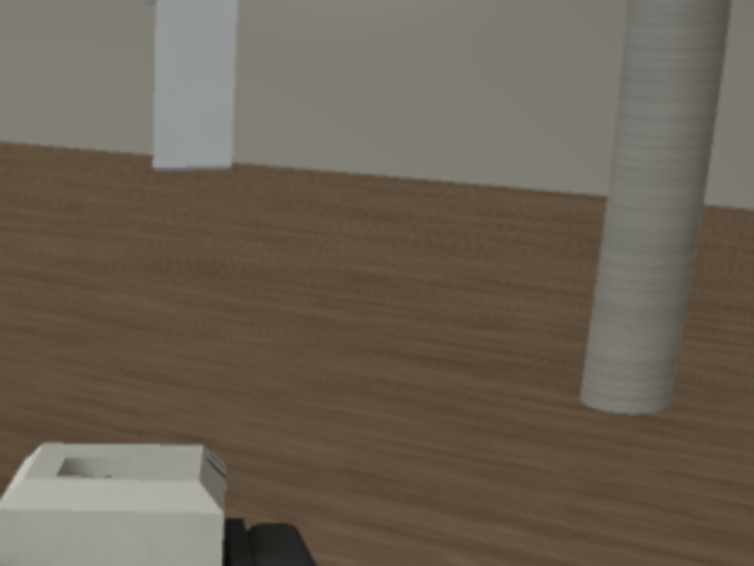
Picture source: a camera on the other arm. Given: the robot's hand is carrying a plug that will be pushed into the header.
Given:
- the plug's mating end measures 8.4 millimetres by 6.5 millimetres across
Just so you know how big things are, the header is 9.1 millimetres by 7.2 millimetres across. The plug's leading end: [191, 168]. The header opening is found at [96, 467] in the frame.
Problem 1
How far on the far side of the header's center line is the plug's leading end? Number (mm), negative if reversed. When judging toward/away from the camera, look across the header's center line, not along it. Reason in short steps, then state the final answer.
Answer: Tip at [191, 168], header at [96, 467]
Gap along the axis ≈ 28.3 mm
Pushed straight in, it lands at [183, 492]
Its miss has a component of 24.8 px toward the camera
Scale that way ≈ 2.33 px/mm
Offset = 24.8 / 2.33 = 10.6 mm
So: -10.6
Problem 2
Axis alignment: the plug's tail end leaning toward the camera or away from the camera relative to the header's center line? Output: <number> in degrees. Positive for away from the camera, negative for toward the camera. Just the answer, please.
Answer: 0
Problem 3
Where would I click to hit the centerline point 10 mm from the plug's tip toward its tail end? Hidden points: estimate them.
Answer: [195, 41]
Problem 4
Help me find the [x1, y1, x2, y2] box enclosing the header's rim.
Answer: [55, 456, 135, 477]
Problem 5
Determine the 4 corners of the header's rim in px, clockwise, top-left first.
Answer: [65, 456], [135, 457], [129, 477], [55, 476]
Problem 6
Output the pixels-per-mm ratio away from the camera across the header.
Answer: 2.2
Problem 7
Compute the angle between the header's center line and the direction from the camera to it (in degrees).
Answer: 78°
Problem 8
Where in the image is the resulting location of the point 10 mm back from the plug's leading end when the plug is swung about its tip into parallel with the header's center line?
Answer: [195, 41]
